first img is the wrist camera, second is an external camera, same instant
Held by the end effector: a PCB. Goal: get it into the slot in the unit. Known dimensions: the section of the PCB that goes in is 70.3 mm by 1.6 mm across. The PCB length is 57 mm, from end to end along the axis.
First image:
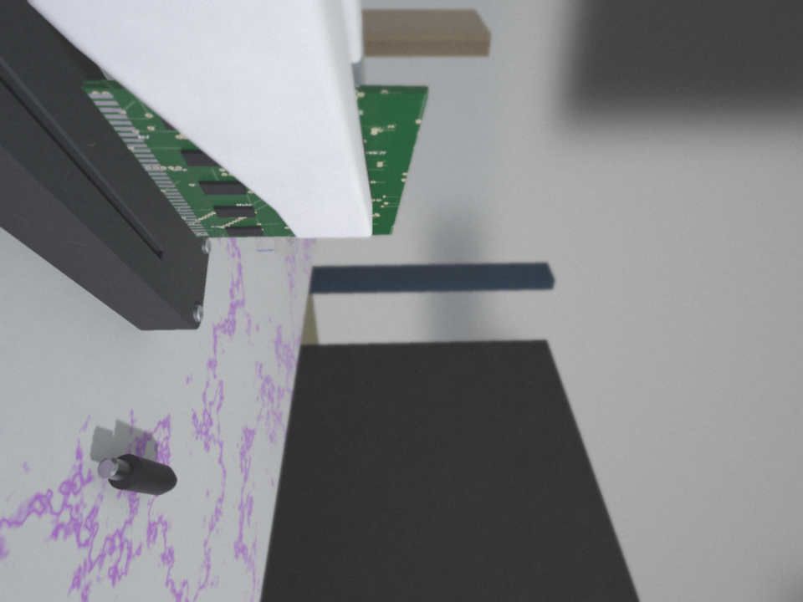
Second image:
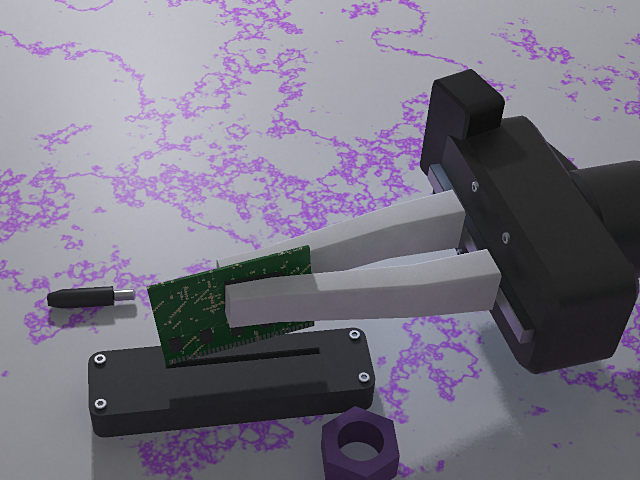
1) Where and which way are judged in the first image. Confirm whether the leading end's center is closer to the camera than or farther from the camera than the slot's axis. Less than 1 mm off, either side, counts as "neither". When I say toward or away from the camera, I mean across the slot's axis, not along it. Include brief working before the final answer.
The first image: leading end at [155, 181], slot at [100, 183]
The second image: leading end at [240, 344], slot at [243, 357]
Let g be the gap along the axis, d the offset away from the first image's camera, and s the offset downward in the first image
s ≈ -0.3 mm
In the first image it looks 10.9 mm out along the axis: 0.89 g + 0.45 d = 10.9
In the second image it looks 6.1 mm out along the axis: 0.61 g - 0.5 d + 0.61 s = 6.1
Solving: g = 11.5 mm, d = 1.5 mm
Answer: Farther
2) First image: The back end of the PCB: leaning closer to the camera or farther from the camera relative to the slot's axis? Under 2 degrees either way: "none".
Farther
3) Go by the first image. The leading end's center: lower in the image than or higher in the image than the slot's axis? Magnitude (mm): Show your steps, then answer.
Leading end at [155, 181], slot at [100, 183]
Gap along the axis ≈ 11.5 mm
Pushed straight in, it lands at [103, 181]
Its miss has a component of 1.3 px up in the image
Scale that way ≈ 4.62 px/mm
Offset = 1.3 / 4.62 = 0.3 mm
Answer: Higher, 0.3 mm
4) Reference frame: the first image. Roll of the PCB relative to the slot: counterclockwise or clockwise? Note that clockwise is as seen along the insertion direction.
Counterclockwise
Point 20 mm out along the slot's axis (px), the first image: [191, 182]
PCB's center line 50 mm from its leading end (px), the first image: [376, 180]
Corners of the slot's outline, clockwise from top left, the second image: [166, 362], [318, 348], [319, 353], [166, 368]
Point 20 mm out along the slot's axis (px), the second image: [242, 331]
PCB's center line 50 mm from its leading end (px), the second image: [230, 276]
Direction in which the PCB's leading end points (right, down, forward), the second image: [0.03, 0.65, 0.76]
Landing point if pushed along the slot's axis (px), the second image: [241, 359]
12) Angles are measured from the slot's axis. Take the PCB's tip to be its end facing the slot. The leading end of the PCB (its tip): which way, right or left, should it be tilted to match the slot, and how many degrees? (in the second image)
Left, 4°
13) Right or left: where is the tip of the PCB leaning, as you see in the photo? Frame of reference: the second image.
right
